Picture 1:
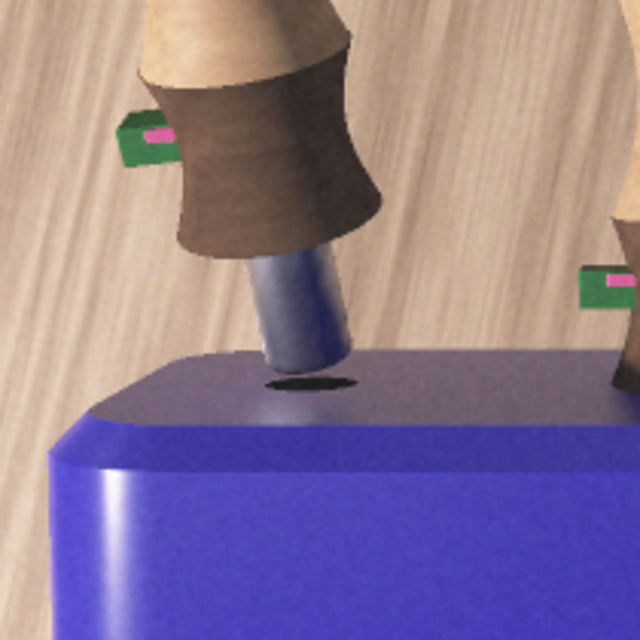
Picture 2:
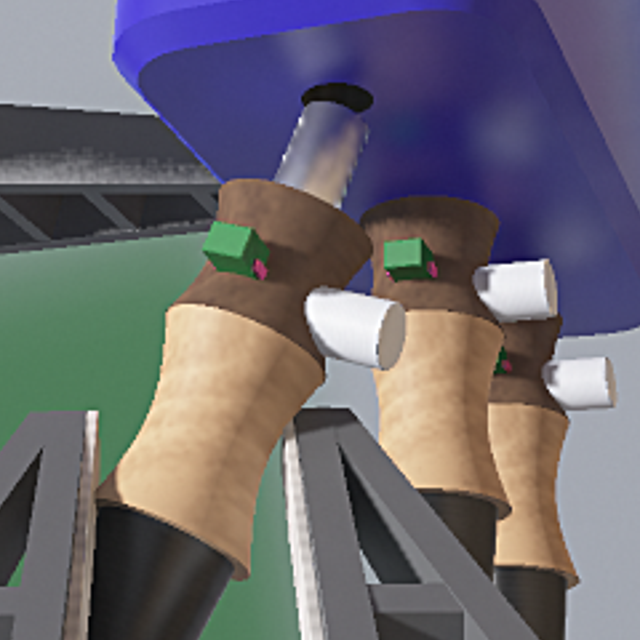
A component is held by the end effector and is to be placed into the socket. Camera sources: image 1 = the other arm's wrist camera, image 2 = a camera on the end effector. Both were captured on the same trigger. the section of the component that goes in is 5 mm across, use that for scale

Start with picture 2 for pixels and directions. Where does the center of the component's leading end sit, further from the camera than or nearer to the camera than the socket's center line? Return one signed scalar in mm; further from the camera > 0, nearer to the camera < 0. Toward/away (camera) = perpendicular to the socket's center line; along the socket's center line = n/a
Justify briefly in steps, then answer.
Picture 2: leading end at [337, 119], socket at [337, 99]
Picture 1: leading end at [309, 355], socket at [311, 383]
Let g be the gap along the axis, d the offset away from picture 2's camera, and s the offset to the right in picture 2
s ≈ 0.0 mm
In picture 2 it looks 1.4 mm out along the axis: 0.88 g + 0.47 d = 1.4
In picture 1 it looks -0.1 mm across the axis (right is positive): 0.87 d + 0.5 s = -0.1
Solving: g = 1.7 mm, d = -0.1 mm
So: -0.1
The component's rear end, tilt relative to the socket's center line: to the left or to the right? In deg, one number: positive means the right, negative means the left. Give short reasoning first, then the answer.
Leading end at [337, 119]
30 mm back along its center line: [179, 507]
If it were straight, that would be at [334, 543]
The difference has a component of 155.8 px to the left
At about 15.73 px/mm, that's 155.8 / 15.73 = 9.9 mm
Its rear end leans asin(9.9 / 30) = 19° that way, so its leading end points to the right
So: -19
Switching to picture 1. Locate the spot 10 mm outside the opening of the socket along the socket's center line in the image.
[309, 212]
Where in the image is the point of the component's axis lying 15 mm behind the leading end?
[258, 113]
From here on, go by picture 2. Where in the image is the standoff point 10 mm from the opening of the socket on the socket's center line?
[336, 226]
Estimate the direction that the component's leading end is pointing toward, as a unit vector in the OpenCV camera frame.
[0.40, -0.79, 0.47]
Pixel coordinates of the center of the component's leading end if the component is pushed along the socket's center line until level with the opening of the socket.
[337, 99]
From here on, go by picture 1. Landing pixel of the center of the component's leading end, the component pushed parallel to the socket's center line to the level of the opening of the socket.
[310, 383]
